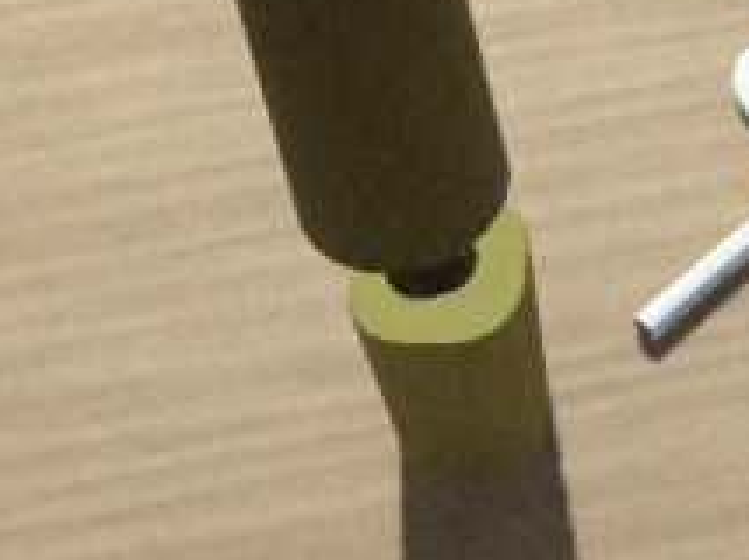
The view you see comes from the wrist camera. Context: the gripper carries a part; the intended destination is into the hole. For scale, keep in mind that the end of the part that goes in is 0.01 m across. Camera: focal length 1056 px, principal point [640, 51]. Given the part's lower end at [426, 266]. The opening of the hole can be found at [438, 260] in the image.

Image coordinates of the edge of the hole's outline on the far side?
[430, 230]
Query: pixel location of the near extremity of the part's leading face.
[434, 298]
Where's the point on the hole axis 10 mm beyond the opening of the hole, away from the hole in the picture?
[428, 220]
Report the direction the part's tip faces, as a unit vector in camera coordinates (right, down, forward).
[0.00, 0.69, 0.72]
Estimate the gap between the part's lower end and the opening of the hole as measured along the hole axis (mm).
20.4 mm
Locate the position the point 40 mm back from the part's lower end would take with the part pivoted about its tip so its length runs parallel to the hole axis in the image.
[364, 33]
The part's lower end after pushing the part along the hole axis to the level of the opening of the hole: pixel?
[448, 348]
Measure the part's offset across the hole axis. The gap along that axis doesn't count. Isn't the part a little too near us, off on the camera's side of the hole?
Yes
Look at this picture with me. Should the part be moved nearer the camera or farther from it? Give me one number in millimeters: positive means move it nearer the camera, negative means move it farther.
-14.1 mm
